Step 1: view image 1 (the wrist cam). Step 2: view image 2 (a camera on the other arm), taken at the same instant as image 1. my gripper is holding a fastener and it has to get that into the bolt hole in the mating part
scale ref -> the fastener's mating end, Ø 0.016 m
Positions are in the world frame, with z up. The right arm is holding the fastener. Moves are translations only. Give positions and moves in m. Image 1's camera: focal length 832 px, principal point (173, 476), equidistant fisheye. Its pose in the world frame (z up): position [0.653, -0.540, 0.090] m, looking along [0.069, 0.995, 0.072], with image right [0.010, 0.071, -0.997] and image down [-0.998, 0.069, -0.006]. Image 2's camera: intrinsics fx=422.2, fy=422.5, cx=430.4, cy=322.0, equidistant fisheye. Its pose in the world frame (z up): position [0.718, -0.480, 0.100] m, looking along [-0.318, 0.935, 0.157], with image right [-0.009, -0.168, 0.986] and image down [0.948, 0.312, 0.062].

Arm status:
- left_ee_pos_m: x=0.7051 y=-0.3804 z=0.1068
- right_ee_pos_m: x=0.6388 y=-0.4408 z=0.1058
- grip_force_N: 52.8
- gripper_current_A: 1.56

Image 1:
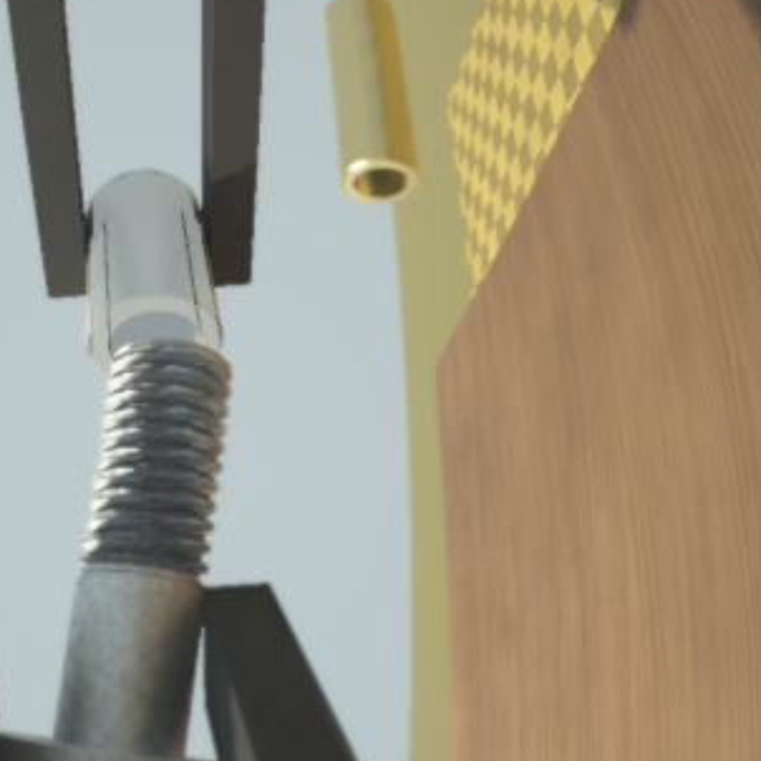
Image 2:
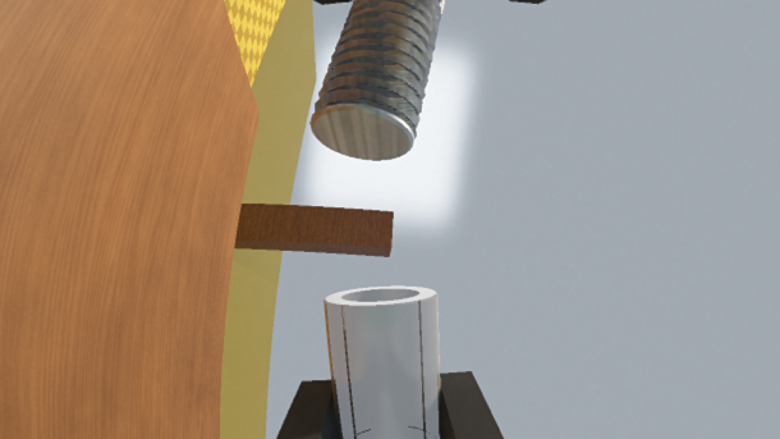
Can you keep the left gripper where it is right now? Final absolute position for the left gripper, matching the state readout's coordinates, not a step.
x=0.7051 y=-0.3804 z=0.1068
